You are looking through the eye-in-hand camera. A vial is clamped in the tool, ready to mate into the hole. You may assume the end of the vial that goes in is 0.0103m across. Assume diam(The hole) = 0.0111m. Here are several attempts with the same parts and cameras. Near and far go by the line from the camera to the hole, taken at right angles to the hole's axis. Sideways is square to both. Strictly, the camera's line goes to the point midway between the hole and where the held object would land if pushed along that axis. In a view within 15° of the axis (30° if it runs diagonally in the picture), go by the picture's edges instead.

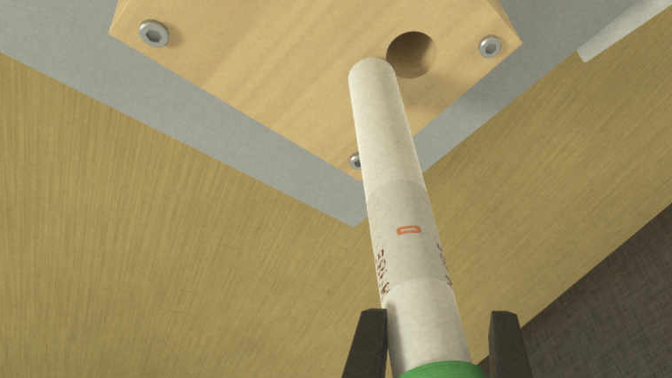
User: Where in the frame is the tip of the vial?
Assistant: (371, 77)

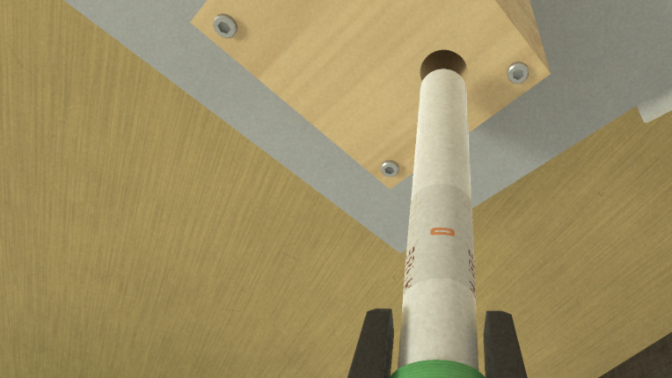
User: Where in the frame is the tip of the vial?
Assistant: (443, 88)

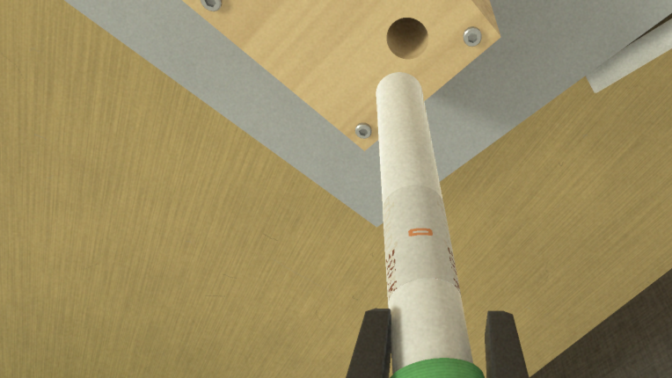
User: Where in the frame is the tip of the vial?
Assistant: (399, 92)

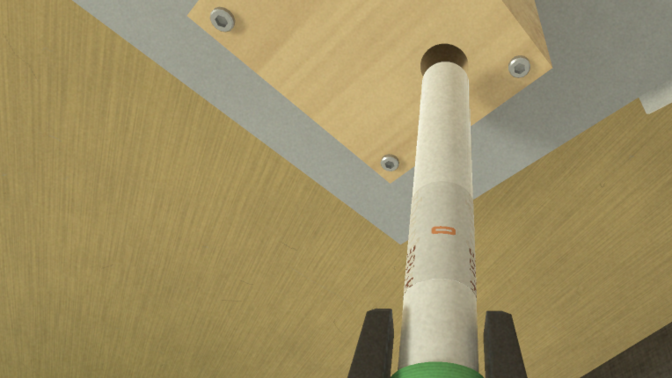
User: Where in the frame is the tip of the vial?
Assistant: (445, 81)

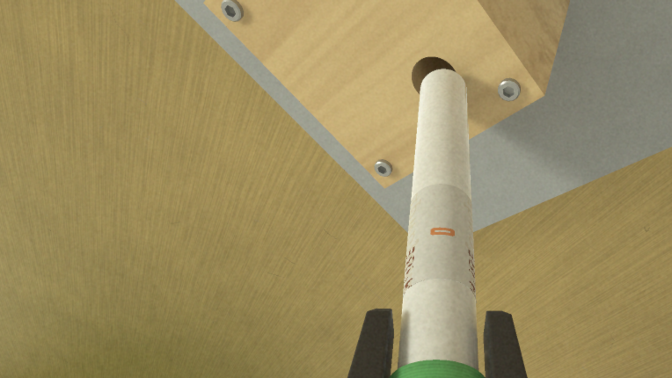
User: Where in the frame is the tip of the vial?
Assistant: (443, 88)

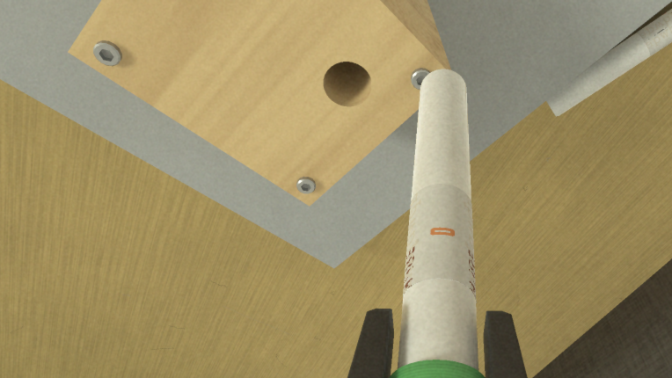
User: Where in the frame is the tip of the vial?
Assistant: (443, 88)
